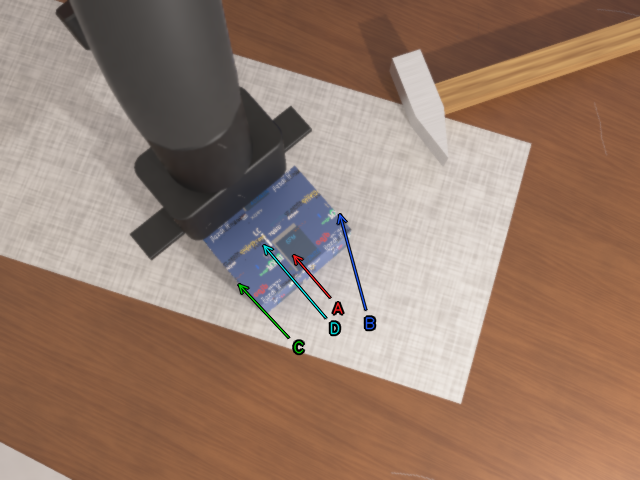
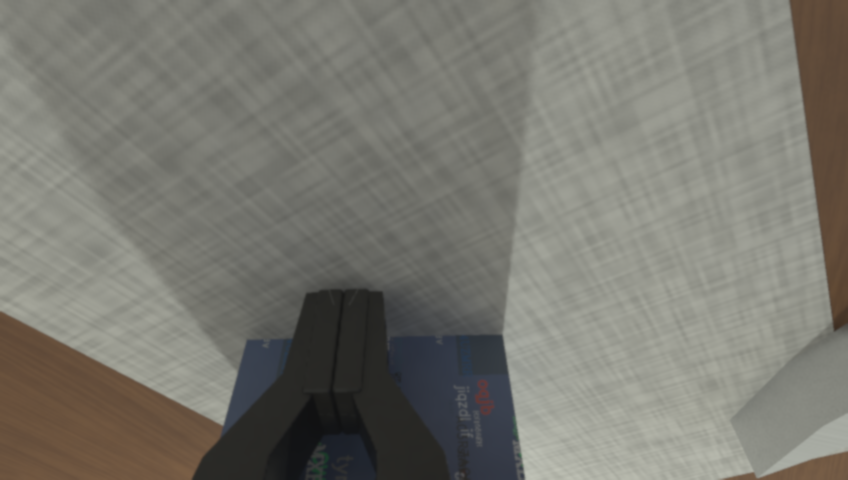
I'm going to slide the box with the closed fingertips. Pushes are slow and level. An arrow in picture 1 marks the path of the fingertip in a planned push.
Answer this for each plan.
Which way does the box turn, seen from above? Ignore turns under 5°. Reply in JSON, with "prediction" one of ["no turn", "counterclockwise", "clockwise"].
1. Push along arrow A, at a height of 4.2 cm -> {"prediction": "no turn"}
